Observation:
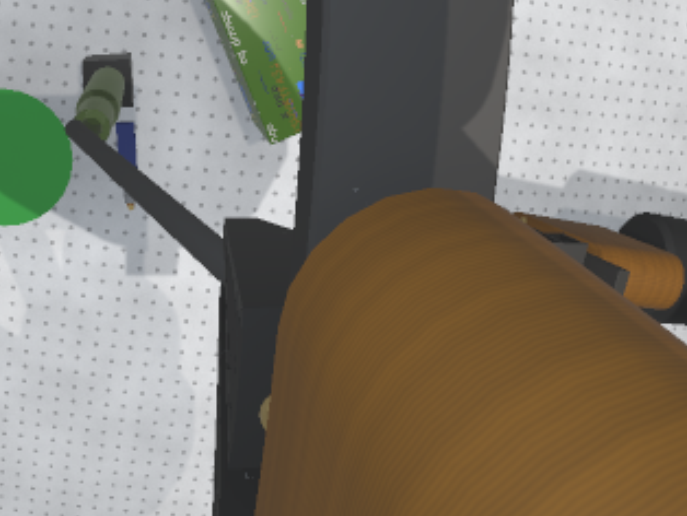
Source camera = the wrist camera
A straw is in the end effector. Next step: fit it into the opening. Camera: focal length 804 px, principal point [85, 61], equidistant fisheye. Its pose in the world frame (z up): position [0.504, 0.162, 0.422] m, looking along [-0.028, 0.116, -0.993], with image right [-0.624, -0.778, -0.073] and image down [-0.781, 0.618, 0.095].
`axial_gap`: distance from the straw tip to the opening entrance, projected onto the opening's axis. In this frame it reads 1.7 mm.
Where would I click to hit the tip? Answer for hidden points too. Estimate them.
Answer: [74, 128]
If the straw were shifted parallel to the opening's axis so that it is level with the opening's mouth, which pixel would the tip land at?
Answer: [74, 127]
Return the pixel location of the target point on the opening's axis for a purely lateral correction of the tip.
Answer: [90, 129]
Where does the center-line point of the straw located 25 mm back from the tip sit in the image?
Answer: [90, 143]
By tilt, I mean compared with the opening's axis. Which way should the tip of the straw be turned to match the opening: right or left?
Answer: Right
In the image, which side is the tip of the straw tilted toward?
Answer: Left
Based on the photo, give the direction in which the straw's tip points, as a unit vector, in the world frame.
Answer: [0.20, 0.22, -0.96]
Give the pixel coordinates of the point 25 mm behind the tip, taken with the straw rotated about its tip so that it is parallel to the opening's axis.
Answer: [67, 142]
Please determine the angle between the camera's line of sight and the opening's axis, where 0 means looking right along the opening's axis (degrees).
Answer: 11
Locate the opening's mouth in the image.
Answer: [90, 128]
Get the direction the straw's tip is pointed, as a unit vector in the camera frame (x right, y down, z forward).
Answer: [-0.22, -0.11, 0.97]
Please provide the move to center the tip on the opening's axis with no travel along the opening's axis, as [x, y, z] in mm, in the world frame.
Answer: [-3.7, -4.4, 0.0]
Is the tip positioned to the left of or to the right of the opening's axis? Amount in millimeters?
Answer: 6 mm left
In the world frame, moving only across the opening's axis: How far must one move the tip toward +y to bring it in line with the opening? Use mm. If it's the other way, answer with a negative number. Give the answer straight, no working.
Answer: -4
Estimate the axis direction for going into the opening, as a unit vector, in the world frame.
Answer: [0.00, 0.00, -1.00]
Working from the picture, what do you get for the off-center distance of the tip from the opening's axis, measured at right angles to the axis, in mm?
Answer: 6
